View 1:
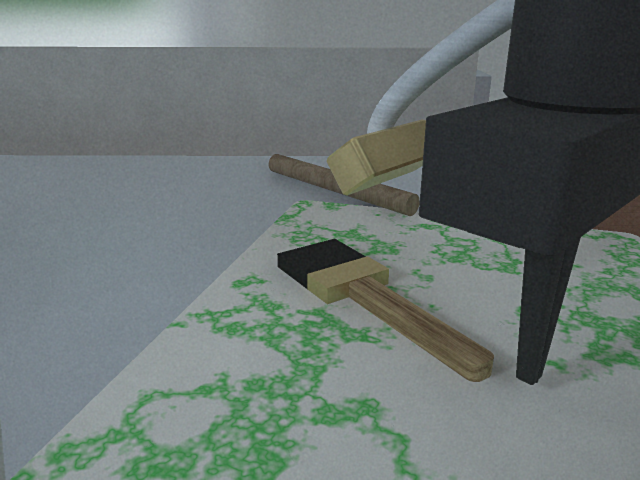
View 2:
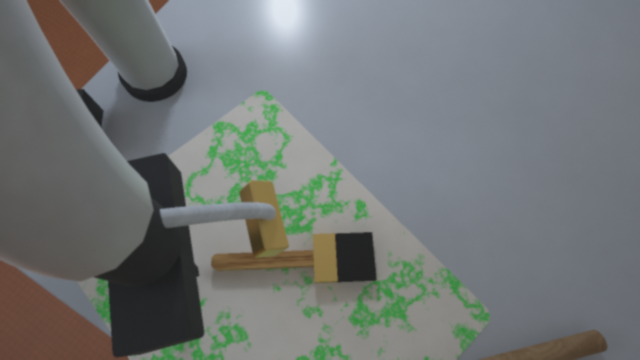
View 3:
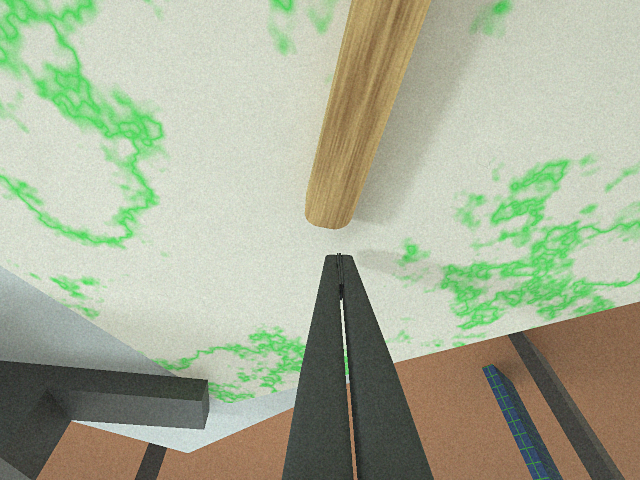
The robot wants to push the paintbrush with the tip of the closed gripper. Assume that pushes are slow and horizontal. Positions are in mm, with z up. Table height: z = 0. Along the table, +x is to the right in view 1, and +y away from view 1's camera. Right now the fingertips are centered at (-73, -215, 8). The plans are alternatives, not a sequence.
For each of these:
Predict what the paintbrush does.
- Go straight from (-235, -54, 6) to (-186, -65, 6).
It slides, and turns clockwise by about 10° (seen from above).
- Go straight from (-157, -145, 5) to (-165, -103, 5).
It slides along with almost no turn.
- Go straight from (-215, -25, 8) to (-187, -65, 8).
It slides along with almost no turn.
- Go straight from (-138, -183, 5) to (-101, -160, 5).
It slides, and turns counterclockwise by about 15° (seen from above).
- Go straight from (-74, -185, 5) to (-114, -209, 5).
It slides, and turns clockwise by about 15° (seen from above).
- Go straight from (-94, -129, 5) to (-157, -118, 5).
It slides, and turns clockwise by about 15° (seen from above).
